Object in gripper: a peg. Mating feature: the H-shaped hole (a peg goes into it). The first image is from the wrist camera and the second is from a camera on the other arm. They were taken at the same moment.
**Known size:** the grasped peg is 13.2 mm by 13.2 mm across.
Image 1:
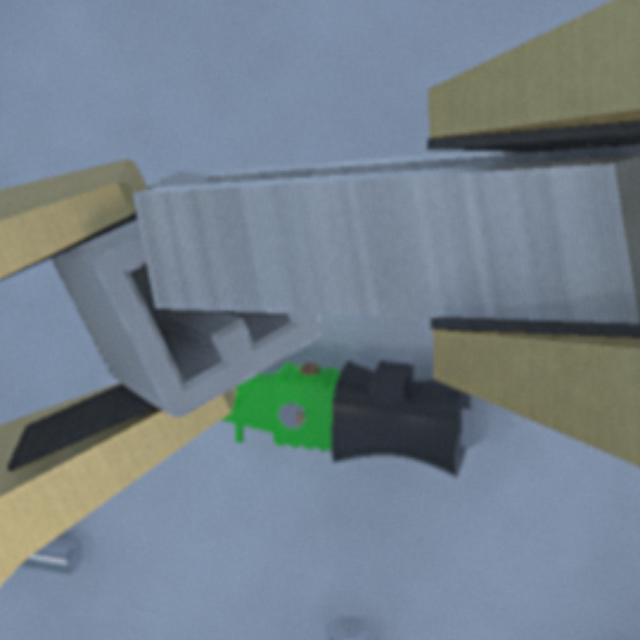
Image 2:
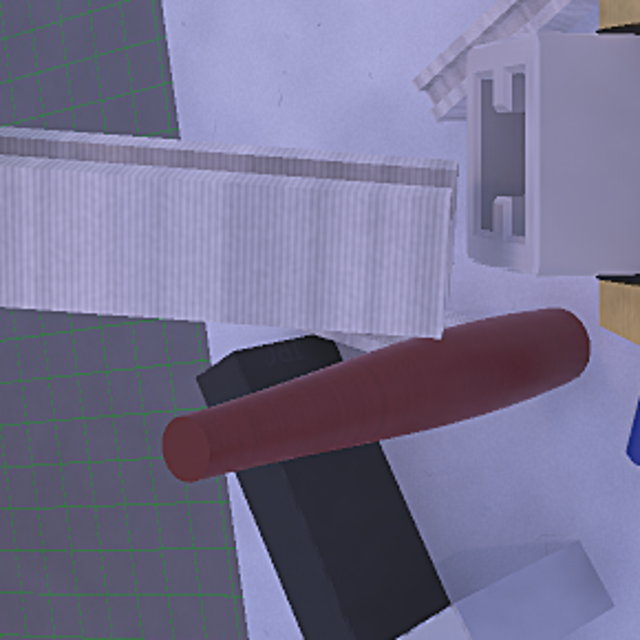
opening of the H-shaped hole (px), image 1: (213, 298)
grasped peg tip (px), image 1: (192, 237)
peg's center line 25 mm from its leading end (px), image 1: (331, 234)
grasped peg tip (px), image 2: (450, 246)
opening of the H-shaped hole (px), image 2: (497, 154)
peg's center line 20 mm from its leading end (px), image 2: (237, 230)
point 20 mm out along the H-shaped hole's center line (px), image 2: (286, 154)
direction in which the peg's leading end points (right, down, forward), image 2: [1.00, 0.07, 0.02]
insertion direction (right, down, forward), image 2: [0.94, 0.00, 0.34]
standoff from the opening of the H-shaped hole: 4.7 mm
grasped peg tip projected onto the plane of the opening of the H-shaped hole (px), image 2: (498, 245)
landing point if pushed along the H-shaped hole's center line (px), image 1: (180, 235)
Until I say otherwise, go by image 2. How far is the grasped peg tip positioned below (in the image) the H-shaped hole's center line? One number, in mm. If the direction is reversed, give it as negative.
8.7
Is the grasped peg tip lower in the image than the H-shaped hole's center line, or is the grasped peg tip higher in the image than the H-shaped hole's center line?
lower
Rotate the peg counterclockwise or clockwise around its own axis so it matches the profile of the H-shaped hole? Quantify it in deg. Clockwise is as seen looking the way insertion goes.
15 deg counterclockwise
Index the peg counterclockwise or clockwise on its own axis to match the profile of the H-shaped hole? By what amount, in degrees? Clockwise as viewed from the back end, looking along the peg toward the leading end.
15 deg counterclockwise
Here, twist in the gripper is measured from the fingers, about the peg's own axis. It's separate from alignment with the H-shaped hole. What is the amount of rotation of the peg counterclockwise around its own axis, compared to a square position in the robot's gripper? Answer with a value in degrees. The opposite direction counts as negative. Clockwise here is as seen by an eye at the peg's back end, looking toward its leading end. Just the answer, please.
12
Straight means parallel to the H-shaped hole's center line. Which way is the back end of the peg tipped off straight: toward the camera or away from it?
The back end is tipped away from the camera.
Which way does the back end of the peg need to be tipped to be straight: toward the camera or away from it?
The back end needs to be tipped toward the camera.
